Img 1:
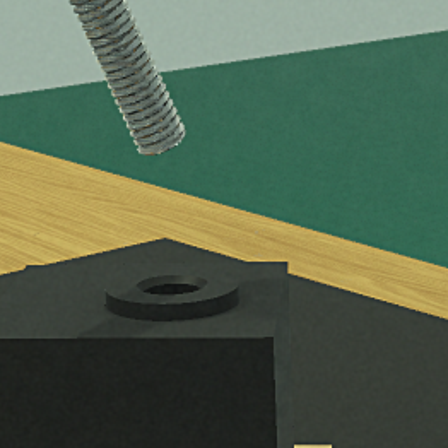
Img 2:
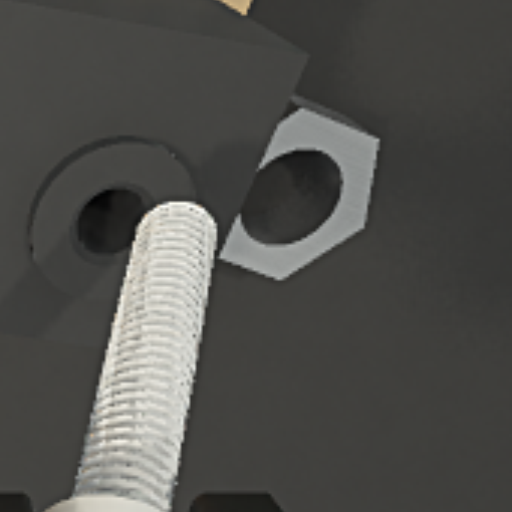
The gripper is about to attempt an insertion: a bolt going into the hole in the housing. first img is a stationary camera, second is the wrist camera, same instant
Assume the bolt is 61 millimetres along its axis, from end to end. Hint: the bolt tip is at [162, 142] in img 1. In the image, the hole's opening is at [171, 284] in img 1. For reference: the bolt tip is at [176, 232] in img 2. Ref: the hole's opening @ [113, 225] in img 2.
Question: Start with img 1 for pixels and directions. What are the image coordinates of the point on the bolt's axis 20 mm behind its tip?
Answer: [121, 52]

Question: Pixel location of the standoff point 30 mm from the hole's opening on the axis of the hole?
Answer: [163, 127]

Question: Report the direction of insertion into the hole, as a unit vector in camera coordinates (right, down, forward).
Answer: [0.07, 0.97, 0.23]

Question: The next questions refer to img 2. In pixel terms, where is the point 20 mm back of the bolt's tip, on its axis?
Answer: [156, 330]

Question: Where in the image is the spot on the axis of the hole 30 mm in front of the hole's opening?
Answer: [171, 312]

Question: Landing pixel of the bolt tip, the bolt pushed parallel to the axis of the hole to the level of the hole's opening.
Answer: [125, 166]

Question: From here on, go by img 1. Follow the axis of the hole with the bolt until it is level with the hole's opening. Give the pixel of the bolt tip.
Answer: [169, 271]

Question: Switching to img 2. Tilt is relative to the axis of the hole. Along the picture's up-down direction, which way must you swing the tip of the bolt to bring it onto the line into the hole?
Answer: Downward

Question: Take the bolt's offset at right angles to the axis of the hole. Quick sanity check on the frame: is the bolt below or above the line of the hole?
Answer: Above

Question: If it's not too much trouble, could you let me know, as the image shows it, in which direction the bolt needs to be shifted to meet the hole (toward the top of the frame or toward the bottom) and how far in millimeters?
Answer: Toward the bottom of the frame, 9 mm

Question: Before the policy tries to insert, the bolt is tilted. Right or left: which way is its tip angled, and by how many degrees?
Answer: Right, 20 degrees

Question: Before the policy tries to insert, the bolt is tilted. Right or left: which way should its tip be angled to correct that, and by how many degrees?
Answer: Left, 20 degrees

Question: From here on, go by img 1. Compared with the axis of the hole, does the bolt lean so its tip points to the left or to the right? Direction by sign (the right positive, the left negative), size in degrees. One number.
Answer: 20
